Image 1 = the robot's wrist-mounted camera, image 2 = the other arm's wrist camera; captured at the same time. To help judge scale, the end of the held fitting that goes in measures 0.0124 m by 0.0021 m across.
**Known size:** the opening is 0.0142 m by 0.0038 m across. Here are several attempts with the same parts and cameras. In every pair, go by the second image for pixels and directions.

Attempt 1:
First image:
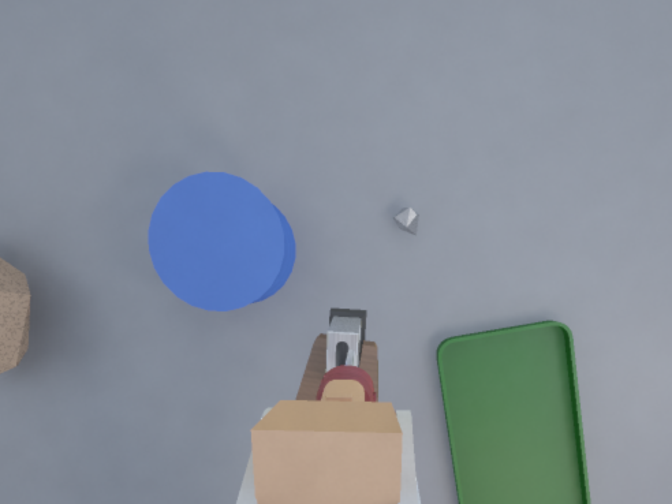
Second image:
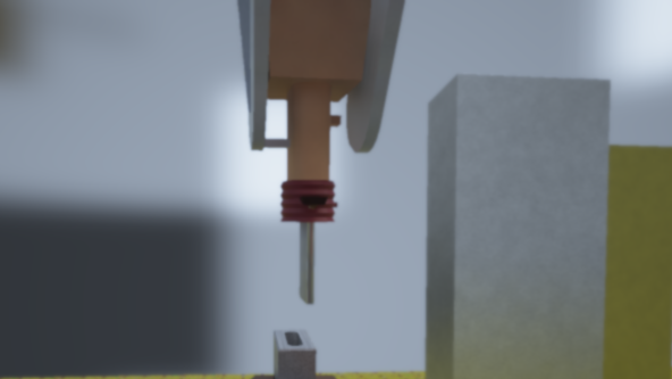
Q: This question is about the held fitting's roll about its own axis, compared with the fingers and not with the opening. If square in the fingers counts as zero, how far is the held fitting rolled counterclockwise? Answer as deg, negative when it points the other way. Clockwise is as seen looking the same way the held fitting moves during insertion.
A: 0

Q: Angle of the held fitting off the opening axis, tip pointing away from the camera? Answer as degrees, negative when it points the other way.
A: 0

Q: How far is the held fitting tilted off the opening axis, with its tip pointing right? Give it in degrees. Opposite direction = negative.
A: 0

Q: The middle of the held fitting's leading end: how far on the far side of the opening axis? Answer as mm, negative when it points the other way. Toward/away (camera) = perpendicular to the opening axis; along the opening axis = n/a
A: 1.8
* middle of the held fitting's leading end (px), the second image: (306, 300)

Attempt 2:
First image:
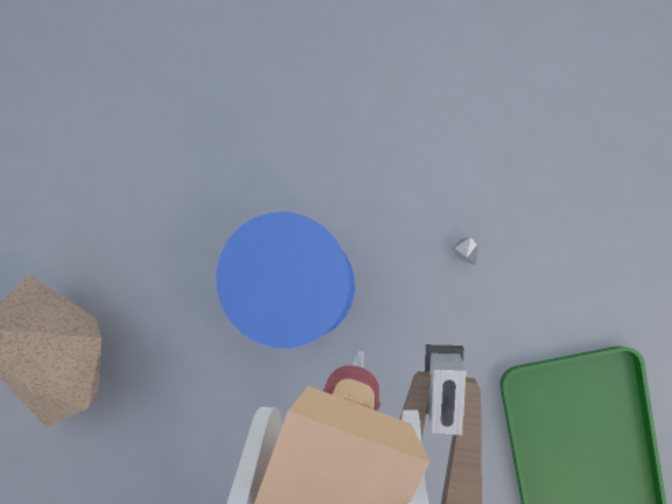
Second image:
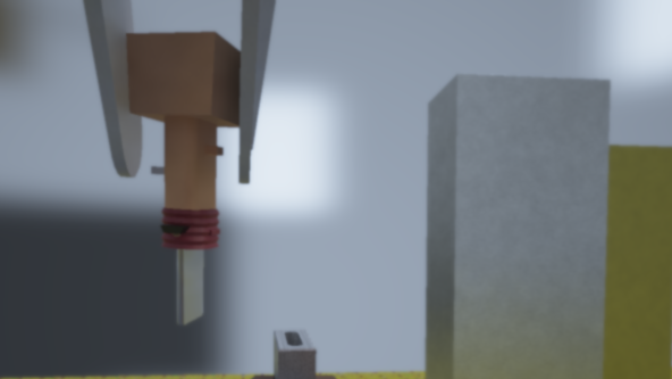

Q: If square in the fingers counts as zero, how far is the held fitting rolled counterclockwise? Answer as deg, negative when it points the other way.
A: -20

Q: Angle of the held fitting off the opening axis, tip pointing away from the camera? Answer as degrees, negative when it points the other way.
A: 3

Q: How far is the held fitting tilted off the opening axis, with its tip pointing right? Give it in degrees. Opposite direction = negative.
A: -3

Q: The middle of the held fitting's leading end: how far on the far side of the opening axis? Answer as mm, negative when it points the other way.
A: 10.1
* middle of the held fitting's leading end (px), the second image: (190, 319)

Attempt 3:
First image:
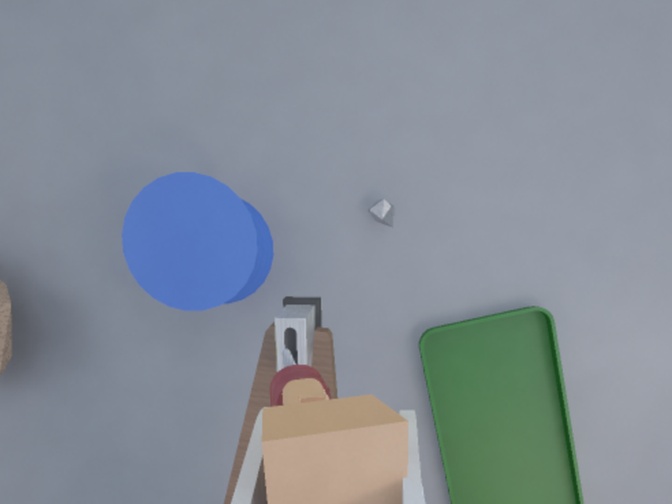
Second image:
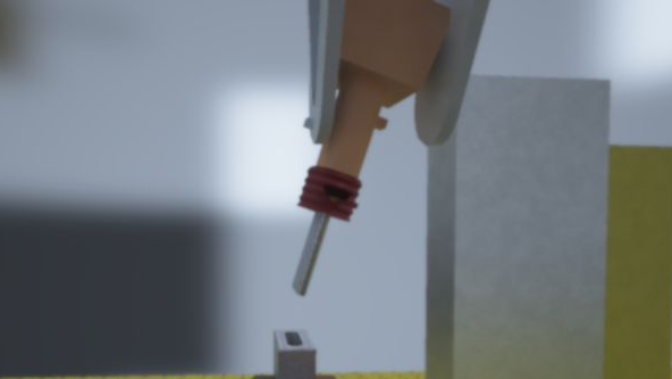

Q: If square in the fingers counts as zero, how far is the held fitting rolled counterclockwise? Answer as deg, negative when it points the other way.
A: 2

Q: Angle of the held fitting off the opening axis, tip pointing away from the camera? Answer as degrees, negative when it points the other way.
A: -1

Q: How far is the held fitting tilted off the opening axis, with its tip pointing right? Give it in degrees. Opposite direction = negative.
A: -17

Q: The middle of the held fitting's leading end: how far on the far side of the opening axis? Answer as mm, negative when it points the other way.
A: -1.8
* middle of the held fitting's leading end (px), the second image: (297, 291)

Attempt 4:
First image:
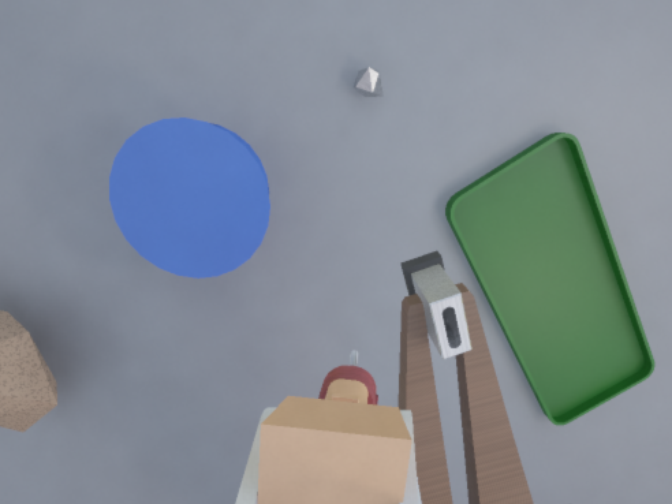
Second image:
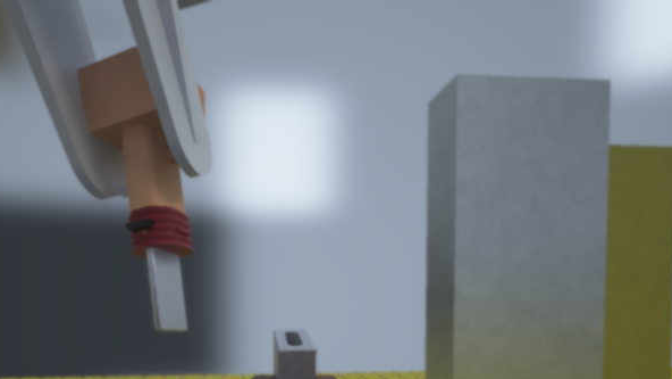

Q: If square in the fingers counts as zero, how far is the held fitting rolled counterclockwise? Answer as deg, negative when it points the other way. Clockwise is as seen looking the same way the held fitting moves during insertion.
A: -5

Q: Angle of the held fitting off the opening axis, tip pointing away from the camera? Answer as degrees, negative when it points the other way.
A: -19

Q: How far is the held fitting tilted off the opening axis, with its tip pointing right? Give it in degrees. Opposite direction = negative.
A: 6
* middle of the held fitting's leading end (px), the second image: (171, 329)

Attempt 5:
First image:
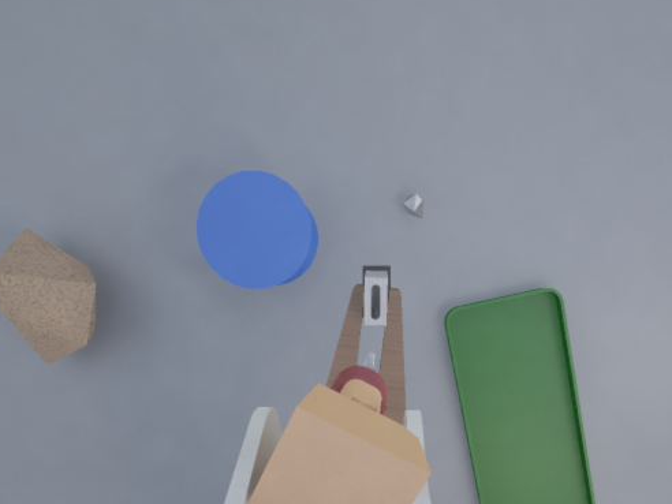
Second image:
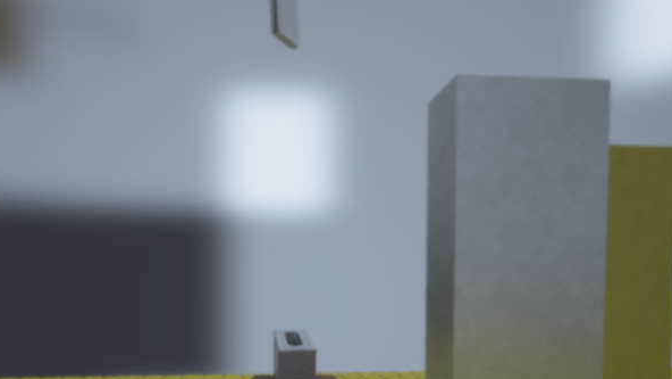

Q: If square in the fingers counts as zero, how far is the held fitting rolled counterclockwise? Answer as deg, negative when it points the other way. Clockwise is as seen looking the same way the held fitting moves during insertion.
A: -26

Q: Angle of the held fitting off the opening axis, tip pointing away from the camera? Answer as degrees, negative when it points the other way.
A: 0

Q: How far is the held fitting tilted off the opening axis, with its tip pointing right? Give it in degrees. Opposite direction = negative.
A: 3

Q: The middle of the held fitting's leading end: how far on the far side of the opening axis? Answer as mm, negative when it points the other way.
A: -6.7
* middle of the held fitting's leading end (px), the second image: (285, 40)
